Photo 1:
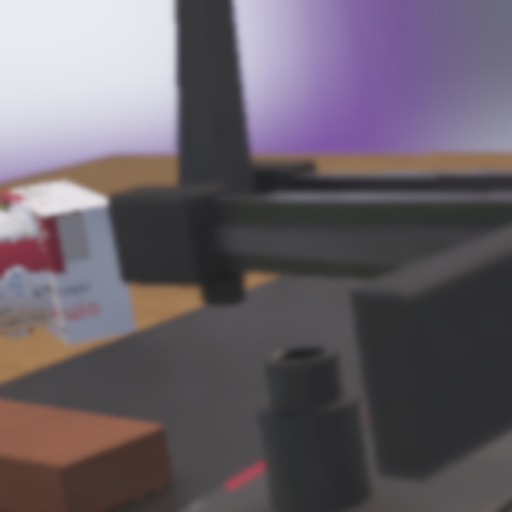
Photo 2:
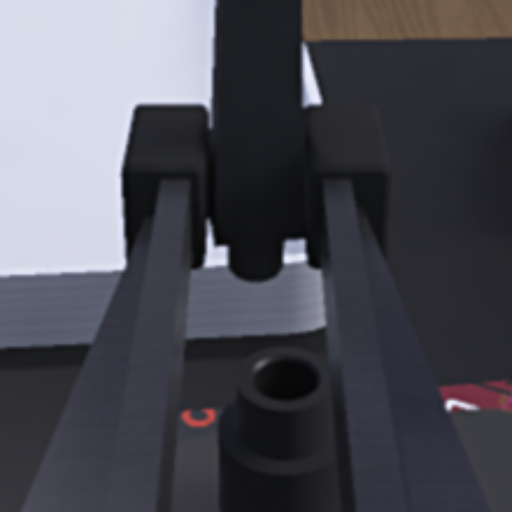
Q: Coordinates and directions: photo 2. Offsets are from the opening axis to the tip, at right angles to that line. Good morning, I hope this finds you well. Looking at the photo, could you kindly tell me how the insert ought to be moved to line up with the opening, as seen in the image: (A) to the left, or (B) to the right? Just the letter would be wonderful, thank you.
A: B

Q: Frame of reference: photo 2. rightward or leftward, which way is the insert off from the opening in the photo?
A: leftward

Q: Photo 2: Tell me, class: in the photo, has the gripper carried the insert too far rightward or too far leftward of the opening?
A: It has carried it too far leftward.

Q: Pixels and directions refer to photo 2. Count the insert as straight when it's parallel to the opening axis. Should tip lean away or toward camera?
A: toward

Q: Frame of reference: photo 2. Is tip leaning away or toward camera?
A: away

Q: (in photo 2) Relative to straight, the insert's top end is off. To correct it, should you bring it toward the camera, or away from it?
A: away

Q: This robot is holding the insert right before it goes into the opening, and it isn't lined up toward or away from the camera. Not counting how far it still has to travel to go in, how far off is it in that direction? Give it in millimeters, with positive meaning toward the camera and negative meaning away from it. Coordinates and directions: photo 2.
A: -9.3 mm
